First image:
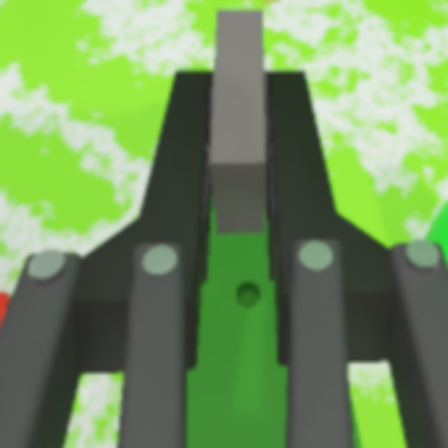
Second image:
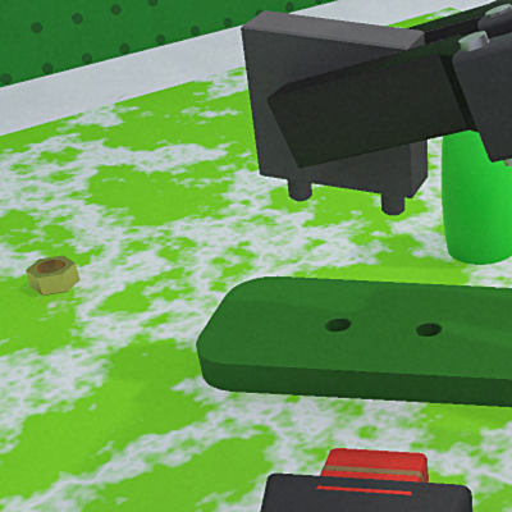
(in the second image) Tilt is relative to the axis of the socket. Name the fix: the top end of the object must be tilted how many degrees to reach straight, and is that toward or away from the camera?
2 degrees away from the camera

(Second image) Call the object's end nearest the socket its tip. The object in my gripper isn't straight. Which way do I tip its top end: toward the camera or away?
Away from the camera.

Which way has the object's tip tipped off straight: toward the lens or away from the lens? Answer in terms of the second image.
Away from the lens, by 2°.

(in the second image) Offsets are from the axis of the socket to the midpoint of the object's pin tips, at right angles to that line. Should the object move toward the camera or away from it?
toward

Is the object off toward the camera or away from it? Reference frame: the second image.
away

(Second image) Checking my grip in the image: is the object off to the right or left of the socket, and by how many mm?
Left, 5 mm

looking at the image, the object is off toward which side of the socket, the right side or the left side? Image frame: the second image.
the left side

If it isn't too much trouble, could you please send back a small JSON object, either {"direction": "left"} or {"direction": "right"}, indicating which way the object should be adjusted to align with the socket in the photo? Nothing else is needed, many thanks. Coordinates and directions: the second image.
{"direction": "right"}

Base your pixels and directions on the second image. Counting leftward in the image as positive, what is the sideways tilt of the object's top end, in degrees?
-2°

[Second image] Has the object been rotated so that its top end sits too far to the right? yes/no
yes

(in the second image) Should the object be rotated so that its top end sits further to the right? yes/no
no

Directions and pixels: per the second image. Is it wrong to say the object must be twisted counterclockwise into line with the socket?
No
